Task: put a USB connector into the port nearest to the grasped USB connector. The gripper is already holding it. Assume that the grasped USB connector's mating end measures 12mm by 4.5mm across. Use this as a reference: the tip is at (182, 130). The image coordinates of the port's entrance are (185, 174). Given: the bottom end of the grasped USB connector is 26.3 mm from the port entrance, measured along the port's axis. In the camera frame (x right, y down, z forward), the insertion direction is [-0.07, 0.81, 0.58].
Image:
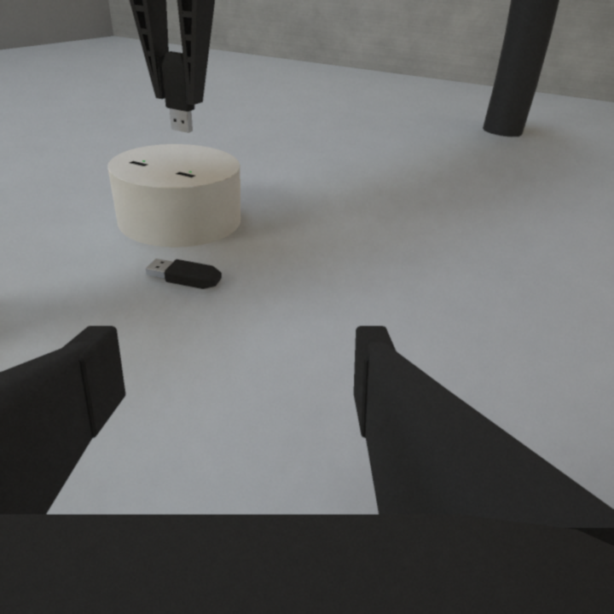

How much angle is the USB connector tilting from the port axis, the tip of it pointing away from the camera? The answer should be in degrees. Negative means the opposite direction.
0
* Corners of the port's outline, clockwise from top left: (174, 173), (179, 171), (196, 175), (191, 177)
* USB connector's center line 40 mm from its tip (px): (176, 53)
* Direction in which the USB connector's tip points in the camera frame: [-0.07, 0.81, 0.58]
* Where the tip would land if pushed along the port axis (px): (185, 174)
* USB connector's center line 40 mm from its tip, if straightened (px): (175, 53)
